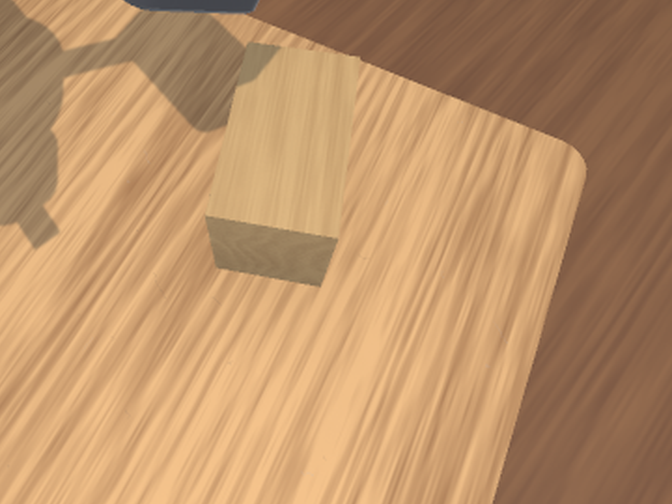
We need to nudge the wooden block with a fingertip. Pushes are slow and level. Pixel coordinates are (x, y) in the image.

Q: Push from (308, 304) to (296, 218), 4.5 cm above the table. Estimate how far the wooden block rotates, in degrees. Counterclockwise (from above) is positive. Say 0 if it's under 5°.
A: 0
